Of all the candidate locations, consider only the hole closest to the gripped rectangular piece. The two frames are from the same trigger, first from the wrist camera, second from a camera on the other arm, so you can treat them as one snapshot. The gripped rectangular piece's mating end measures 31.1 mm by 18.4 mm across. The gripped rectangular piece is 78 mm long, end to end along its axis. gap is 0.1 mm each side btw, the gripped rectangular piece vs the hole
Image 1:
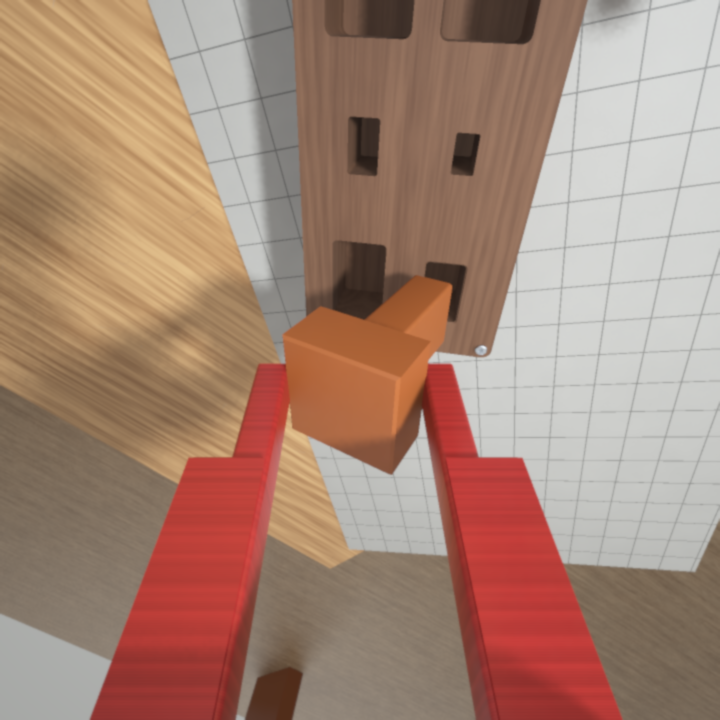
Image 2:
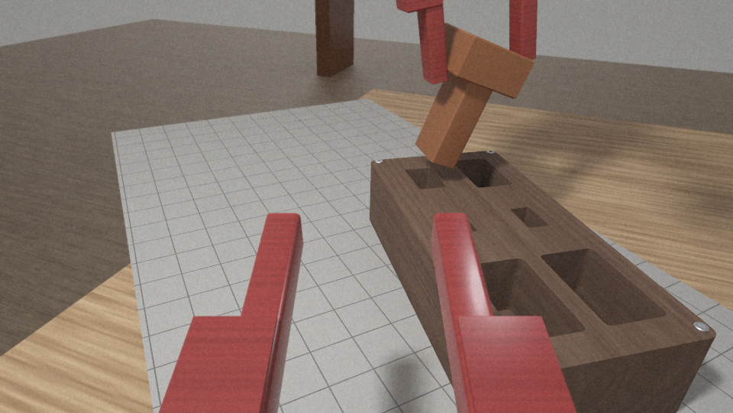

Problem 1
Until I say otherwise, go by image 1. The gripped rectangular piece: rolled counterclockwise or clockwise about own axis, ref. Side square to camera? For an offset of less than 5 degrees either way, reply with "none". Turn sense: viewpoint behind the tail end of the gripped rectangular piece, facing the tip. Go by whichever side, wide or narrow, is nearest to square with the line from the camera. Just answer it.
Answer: Counterclockwise
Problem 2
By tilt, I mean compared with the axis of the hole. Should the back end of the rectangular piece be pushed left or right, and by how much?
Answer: Right, 20.6°
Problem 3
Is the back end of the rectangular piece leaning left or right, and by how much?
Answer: Left, 20.6°
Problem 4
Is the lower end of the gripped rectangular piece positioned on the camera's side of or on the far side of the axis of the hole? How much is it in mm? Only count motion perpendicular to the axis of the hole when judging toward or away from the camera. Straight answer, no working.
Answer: Far side, 0.4 mm
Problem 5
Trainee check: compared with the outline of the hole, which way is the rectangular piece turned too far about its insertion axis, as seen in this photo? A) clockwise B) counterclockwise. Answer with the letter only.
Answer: B
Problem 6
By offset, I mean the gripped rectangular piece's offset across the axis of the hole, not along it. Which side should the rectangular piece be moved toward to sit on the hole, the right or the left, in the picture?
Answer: right
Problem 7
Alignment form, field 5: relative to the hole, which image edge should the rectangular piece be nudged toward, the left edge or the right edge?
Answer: Right edge
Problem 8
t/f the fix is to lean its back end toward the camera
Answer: false
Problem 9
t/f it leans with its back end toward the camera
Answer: true
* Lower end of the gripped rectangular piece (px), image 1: [429, 309]
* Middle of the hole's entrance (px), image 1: [441, 293]
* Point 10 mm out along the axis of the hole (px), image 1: [440, 304]
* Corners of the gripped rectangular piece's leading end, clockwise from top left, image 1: [413, 274], [452, 284], [443, 343], [408, 332]
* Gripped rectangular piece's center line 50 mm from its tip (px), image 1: [377, 365]
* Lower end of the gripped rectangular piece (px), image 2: [434, 155]
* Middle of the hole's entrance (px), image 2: [425, 177]
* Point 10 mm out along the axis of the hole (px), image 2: [426, 163]
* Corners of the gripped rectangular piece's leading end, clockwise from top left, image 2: [414, 143], [436, 149], [455, 168], [431, 162]
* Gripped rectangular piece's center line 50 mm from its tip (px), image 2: [467, 85]
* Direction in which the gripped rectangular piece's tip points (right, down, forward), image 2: [-0.37, 0.85, 0.39]
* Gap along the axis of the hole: 15.1 mm
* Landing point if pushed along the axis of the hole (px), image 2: [432, 176]
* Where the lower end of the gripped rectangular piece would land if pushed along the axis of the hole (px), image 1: [430, 294]
